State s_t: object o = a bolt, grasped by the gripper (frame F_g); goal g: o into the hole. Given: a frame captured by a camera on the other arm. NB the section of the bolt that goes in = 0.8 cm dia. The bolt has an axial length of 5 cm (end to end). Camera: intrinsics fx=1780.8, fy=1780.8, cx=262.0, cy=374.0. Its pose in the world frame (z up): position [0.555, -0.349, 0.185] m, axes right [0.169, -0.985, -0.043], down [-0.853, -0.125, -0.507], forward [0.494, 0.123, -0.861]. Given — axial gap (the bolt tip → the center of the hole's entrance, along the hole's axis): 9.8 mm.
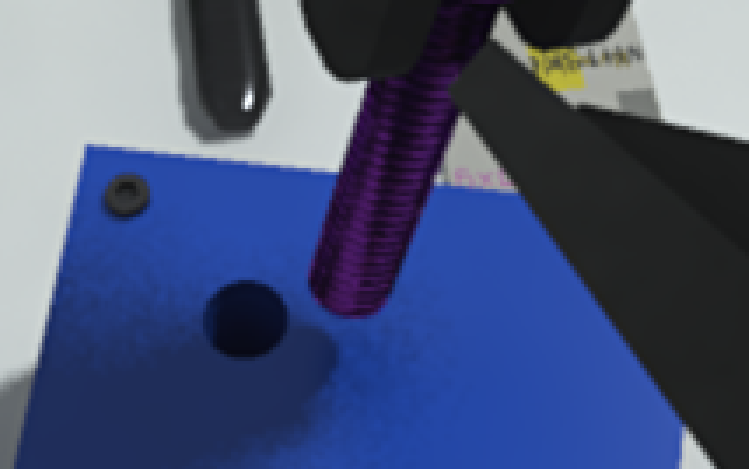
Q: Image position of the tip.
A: [348, 286]
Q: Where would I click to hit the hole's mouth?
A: [245, 319]
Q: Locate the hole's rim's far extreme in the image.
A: [241, 280]
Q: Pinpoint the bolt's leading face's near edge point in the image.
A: [355, 320]
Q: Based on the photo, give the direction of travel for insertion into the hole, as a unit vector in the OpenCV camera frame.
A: [0.07, 0.37, 0.93]
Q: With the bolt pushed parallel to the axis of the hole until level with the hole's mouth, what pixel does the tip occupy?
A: [351, 329]
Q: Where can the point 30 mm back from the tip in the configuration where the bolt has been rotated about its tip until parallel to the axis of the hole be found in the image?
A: [339, 119]
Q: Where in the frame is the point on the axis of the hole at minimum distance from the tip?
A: [237, 276]
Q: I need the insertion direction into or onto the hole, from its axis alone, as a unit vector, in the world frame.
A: [0.15, 0.00, -0.99]
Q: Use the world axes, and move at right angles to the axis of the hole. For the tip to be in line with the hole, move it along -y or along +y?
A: +y
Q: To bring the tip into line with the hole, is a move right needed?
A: no
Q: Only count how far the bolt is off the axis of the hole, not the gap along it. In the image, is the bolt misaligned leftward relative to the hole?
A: No
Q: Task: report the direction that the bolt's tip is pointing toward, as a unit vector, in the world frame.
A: [-0.10, 0.19, -0.98]
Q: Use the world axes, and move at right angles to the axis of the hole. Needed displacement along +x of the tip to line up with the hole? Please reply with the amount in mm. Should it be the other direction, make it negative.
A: -0.3
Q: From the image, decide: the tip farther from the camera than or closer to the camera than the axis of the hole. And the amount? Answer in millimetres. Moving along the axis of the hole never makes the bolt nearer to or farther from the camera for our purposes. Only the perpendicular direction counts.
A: closer, 2.4 mm
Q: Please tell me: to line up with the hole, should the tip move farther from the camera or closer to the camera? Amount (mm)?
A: farther, 2.4 mm
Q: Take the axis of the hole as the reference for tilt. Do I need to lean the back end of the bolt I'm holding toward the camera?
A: Yes.
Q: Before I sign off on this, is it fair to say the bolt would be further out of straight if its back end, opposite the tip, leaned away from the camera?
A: Yes
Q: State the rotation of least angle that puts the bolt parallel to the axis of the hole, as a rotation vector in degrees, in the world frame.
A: [-11, -14, -2]
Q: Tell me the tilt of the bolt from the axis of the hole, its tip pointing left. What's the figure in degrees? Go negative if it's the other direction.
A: 15
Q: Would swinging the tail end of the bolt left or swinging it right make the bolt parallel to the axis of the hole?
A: left
